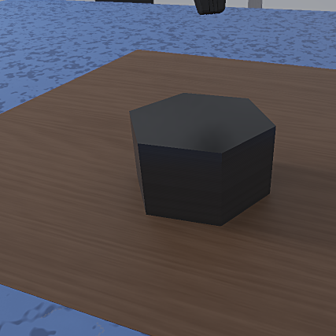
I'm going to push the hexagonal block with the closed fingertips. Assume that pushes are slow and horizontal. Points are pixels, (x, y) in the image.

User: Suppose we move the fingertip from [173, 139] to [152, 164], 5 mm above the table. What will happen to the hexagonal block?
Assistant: It slides, and turns counterclockwise by about 15° (seen from above).
